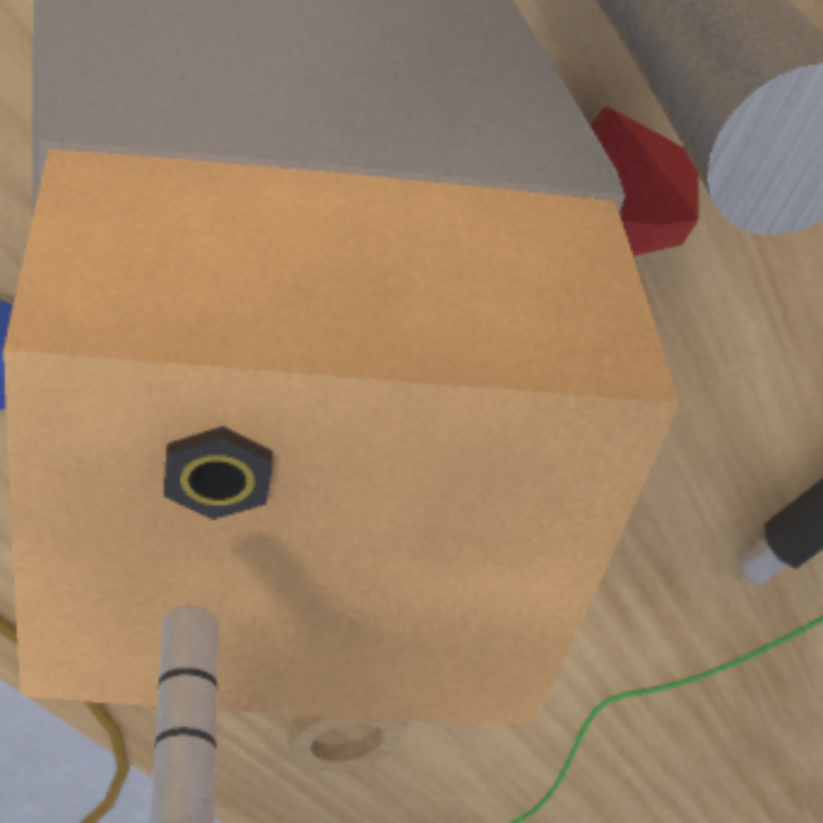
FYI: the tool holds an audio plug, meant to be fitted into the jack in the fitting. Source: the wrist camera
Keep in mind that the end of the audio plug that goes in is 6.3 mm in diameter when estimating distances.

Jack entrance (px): (217, 480)
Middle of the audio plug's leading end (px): (191, 617)
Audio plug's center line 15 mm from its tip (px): (185, 731)
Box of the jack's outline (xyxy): [188, 460, 246, 500]
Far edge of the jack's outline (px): (216, 500)
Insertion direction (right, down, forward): [0.00, -0.68, 0.74]
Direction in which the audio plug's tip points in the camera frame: [0.00, -0.68, 0.74]
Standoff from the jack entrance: 18.9 mm
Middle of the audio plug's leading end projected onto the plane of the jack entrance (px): (197, 492)
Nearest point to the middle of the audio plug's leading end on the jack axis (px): (213, 606)
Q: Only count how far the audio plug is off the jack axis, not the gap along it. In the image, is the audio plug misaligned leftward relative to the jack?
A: Yes
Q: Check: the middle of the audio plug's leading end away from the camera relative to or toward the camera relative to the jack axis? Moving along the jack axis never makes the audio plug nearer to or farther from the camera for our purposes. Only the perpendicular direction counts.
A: Away
